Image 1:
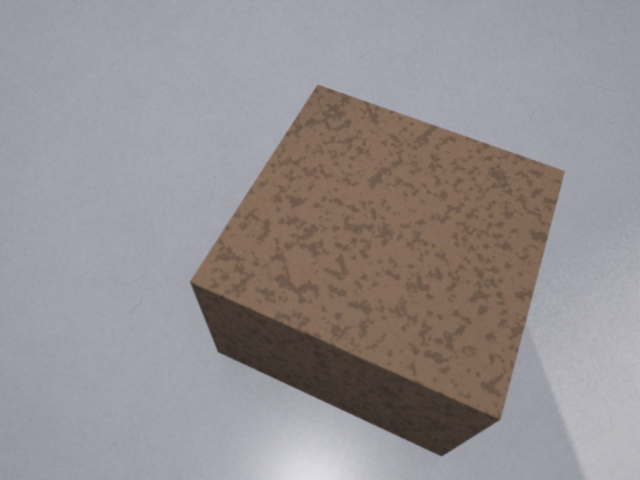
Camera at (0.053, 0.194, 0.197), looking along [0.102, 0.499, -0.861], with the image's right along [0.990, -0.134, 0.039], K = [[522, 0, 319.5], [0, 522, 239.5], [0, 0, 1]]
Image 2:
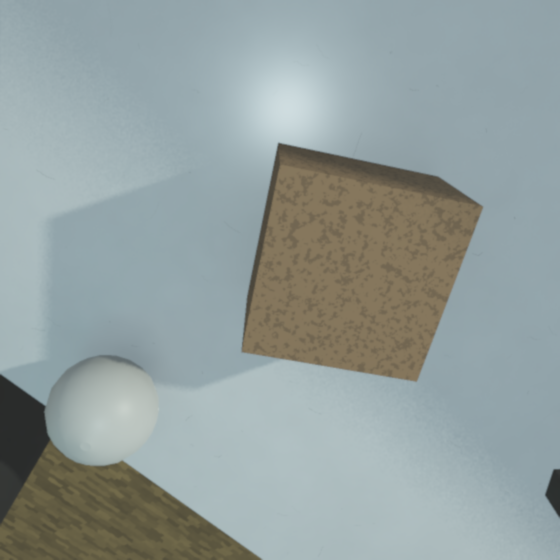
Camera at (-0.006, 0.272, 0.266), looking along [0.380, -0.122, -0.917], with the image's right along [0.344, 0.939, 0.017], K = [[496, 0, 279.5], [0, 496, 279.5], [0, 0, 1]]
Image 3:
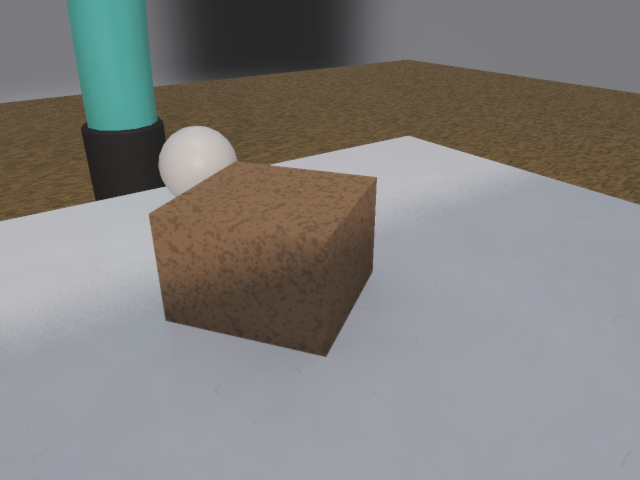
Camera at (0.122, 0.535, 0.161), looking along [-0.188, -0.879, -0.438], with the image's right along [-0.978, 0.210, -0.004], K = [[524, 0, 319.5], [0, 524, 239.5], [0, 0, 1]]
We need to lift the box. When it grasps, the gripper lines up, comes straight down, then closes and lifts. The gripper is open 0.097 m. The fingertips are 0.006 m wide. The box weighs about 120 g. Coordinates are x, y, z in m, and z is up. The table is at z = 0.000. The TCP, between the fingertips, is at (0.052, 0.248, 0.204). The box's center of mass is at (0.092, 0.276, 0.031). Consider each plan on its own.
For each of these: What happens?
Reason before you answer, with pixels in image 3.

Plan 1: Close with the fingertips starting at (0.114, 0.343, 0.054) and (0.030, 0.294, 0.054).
Open fingertips: (242, 272) and (395, 211)
Their height above the table: 0.054 m
Way in: clear.
The fingers overlap it by 0.008 m from their tips.
They meet a corner or a slope.
That's too steep for friction to hold.
Answer: It slips out as the fingers close.

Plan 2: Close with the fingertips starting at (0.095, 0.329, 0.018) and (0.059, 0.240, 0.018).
Open fingertips: (284, 321) and (319, 235)
Their height above the table: 0.018 m
Way in: clear.
The fingers overlap it by 0.044 m from their tips.
Width at the pads: 0.089 m
Once gripped, the pads press on it about 10° from head-on.
Weight: about 120 g
Center of mass: (274, 246), 0.017 m horizontally from the middle of where it's gripped
The pads can hold that.
Answer: It's held firmly, and lifts cleanly.

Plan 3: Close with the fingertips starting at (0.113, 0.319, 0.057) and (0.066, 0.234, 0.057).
Open fingertips: (239, 241) and (306, 174)
Their height above the table: 0.057 m
Way in: clear.
The fingers overlap it by 0.005 m from their tips.
Width at the pads: 0.088 m
Once gripped, the pads press on it head-on.
Weight: about 120 g
Center of mass: (274, 246), 0.003 m horizontally from the middle of where it's gripped
The pads can hold that.
Answer: It's held firmly, and lifts cleanly.

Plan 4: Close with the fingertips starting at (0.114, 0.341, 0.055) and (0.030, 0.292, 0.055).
Open fingertips: (240, 268) and (393, 208)
Their height above the table: 0.055 m
Way in: clear.
The fingers overlap it by 0.007 m from their tips.
They meet a corner or a slope.
That's too steep for friction to hold.
Answer: It slips out as the fingers close.

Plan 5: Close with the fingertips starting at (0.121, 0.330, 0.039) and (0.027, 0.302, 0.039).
Open fingertips: (226, 290) and (402, 243)
Their height above the table: 0.039 m
Way in: clear.
The fingers overlap it by 0.023 m from their tips.
They meet a corner or a slope.
That's too steep for friction to hold.
Answer: It slips out as the fingers close.
